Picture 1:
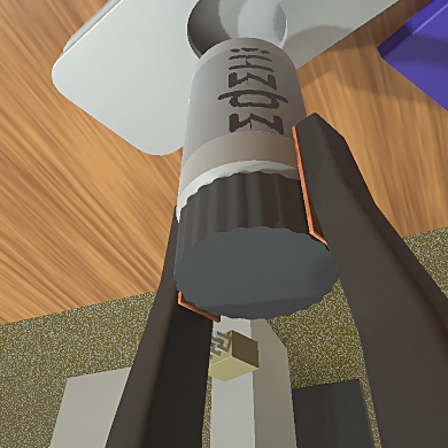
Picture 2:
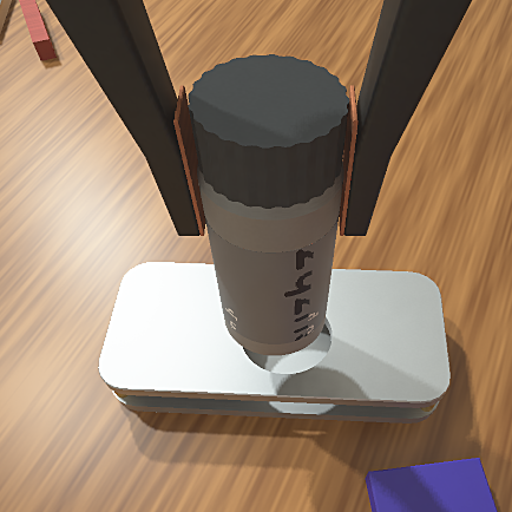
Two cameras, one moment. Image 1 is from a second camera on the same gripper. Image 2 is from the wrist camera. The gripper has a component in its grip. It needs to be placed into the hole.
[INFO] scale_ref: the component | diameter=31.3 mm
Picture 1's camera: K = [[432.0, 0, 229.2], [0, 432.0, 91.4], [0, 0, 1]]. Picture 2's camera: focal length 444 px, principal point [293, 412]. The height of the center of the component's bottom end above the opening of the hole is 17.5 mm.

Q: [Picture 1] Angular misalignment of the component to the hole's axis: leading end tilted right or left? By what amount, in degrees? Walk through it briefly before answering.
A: Leading end at [244, 80]
50 mm back along its center line: [252, 216]
If it were straight, that would be at [250, 219]
The difference has a component of 1.8 px right
At about 4.84 px/mm, that's 1.8 / 4.84 = 0.4 mm
Its tail end leans asin(0.4 / 50) = 0° that way
Answer: 0°
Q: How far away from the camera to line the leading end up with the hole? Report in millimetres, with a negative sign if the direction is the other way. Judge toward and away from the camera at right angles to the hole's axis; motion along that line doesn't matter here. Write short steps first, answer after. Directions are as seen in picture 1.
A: Picture 1: leading end at [244, 80], hole at [237, 32]
Picture 2: leading end at [275, 317], hole at [286, 334]
Let g be the gap along the axis, d the offset away from picture 1's camera, and s the offset to the right in picture 1
s ≈ 1.6 mm
In picture 1 it looks 14.4 mm out along the axis: 0.49 g + 0.87 d - 0.01 s = 14.4
In picture 2 it looks 5.3 mm out along the axis: 0.59 g - 0.59 d - 0.55 s = 5.3
Solving: g = 17.3 mm, d = 6.8 mm
Answer: -6.8
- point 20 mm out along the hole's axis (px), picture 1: [238, 66]
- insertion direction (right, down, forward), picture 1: [0.00, -0.60, 0.80]
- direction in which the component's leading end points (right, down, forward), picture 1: [-0.01, -0.58, 0.81]
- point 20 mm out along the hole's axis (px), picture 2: [285, 296]
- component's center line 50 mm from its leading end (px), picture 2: [270, 167]
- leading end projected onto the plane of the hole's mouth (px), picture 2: [277, 349]
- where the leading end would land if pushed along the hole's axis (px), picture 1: [242, 50]
